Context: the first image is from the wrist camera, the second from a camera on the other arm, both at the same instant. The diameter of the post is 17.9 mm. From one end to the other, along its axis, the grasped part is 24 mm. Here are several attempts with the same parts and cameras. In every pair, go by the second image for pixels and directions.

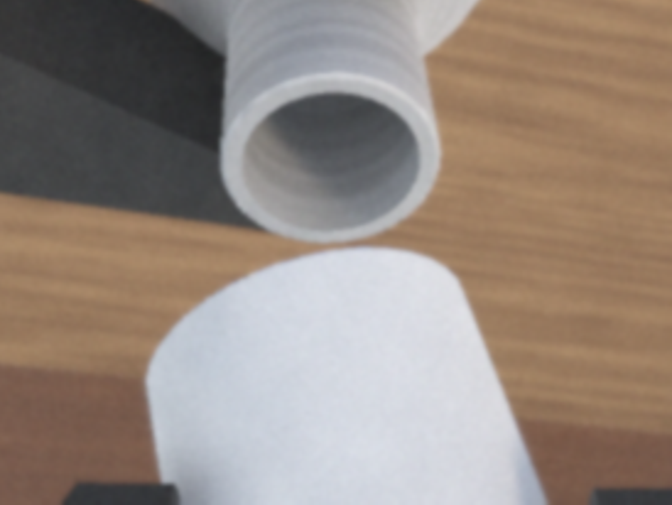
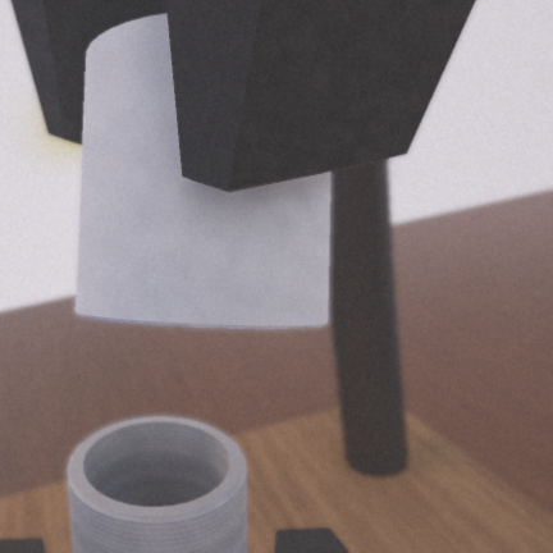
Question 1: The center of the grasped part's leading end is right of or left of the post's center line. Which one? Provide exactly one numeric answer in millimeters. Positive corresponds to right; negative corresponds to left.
+4.5
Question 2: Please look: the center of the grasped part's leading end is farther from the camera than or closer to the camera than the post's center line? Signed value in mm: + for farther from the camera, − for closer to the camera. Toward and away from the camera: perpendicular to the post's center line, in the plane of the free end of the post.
0.0
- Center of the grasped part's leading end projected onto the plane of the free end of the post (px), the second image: [201, 458]
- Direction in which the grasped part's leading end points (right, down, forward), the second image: [-0.04, 1.00, -0.06]

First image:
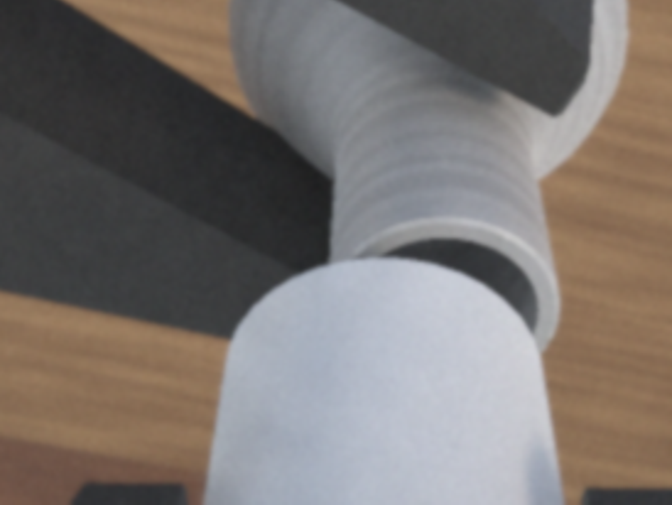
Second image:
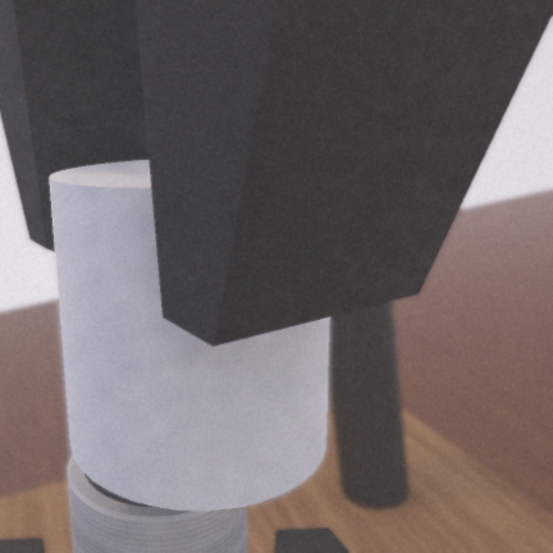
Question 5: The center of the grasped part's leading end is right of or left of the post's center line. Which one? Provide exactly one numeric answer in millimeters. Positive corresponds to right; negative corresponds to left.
+3.9
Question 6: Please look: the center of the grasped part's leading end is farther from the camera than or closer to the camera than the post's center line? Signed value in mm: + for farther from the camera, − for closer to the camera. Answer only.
-3.1
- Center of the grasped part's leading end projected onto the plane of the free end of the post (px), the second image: [196, 477]
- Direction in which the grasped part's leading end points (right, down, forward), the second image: [0.04, 0.97, 0.22]

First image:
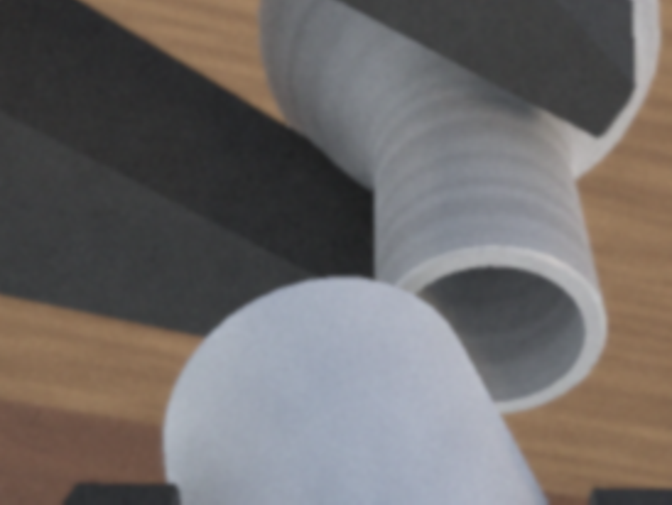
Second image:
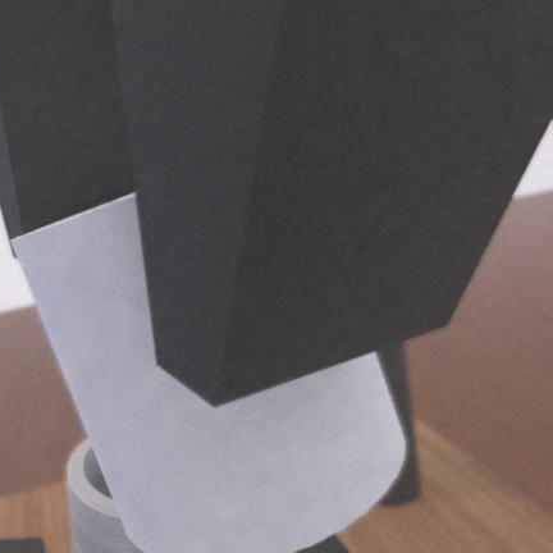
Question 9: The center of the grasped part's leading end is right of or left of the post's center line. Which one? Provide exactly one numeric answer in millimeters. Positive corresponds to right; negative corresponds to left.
+9.0
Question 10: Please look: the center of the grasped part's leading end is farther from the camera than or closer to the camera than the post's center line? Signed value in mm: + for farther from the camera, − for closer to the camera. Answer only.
-9.5
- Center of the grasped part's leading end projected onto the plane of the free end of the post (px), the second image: [257, 526]
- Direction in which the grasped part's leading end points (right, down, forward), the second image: [0.35, 0.93, 0.09]

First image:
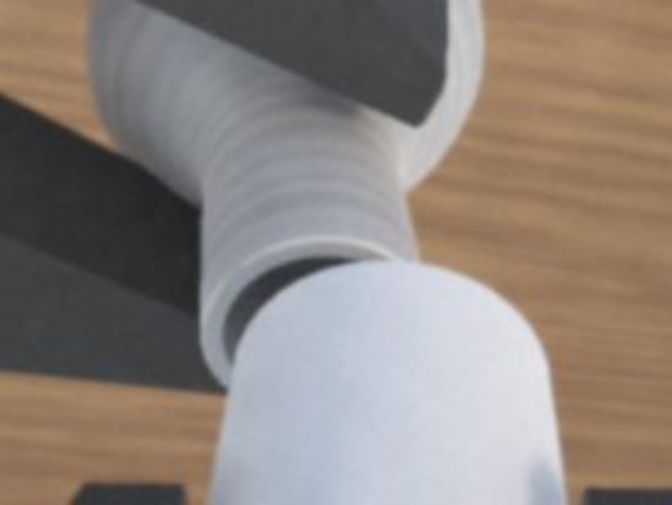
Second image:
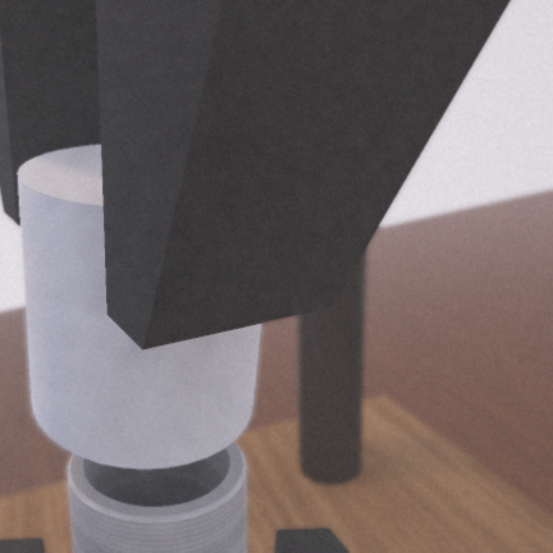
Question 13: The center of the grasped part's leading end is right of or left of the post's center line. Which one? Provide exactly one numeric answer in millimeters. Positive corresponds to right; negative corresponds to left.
-1.2
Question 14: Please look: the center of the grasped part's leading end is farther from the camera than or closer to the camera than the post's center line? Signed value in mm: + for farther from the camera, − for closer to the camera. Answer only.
+5.0
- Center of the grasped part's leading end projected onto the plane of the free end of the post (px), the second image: [144, 433]
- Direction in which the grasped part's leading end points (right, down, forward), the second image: [-0.02, 0.93, 0.37]

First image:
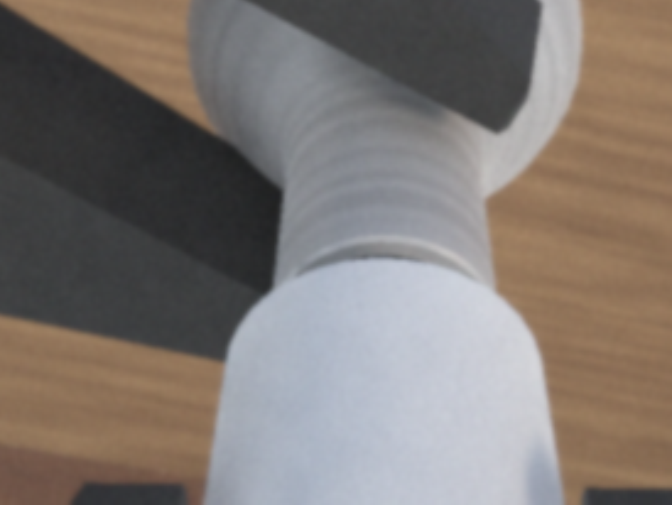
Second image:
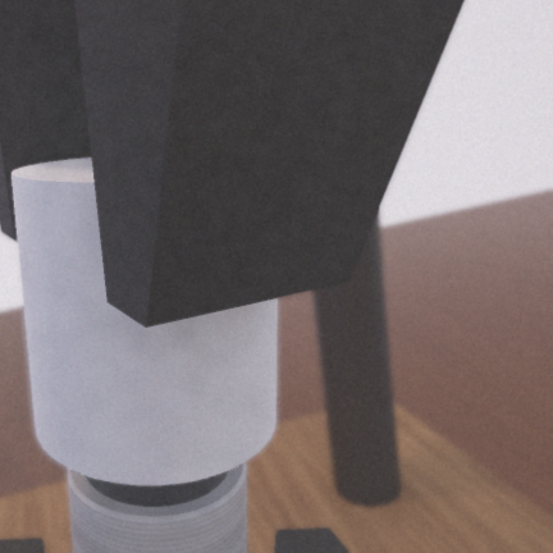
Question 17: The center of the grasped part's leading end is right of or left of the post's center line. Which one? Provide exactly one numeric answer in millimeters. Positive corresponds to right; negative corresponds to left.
+0.1
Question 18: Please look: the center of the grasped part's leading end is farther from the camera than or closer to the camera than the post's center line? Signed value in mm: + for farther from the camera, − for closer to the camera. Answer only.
-0.1
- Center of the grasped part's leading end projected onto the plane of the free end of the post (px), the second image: [156, 460]
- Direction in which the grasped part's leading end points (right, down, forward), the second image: [0.04, 0.97, 0.23]
